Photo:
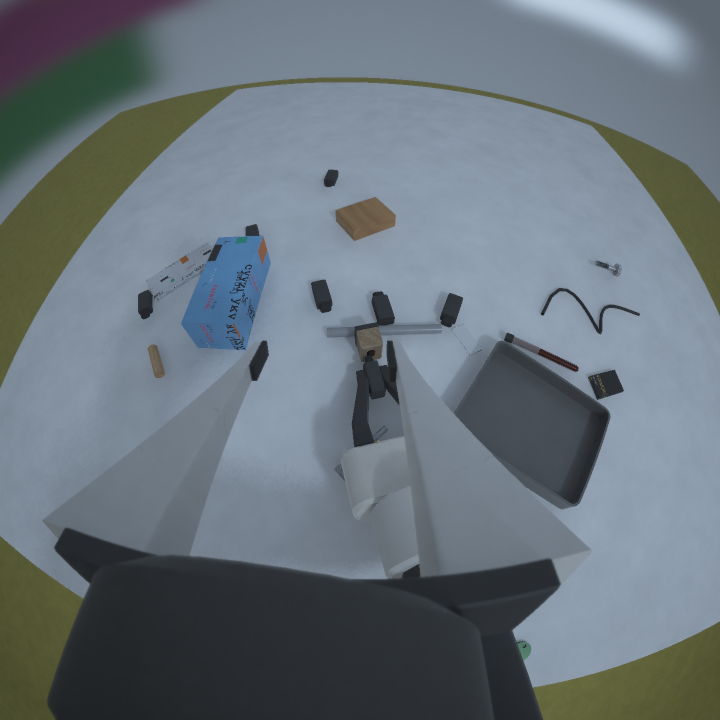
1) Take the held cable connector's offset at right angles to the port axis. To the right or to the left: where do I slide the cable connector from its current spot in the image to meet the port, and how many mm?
To the right, 4.0 mm
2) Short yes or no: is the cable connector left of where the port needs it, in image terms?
Yes
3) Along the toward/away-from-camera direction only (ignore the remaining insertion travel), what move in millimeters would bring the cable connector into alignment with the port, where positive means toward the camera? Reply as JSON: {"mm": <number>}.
{"mm": 3.4}
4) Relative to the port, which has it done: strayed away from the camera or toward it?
away
